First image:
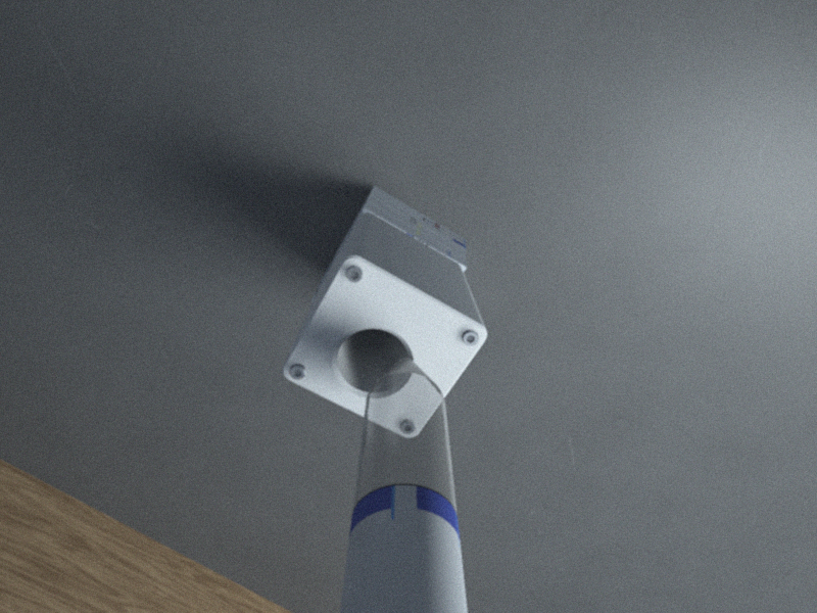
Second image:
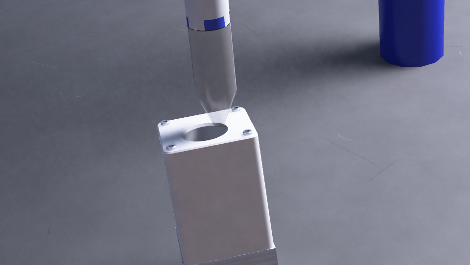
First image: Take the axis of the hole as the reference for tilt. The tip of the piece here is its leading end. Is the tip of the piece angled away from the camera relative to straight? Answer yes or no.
no

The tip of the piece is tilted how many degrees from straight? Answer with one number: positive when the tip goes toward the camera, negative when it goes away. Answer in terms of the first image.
+6°

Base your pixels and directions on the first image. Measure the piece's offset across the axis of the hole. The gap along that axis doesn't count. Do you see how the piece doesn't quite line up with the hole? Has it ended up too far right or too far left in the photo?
It's ended up too far right.

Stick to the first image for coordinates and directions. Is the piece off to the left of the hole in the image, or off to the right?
It's off to the right.
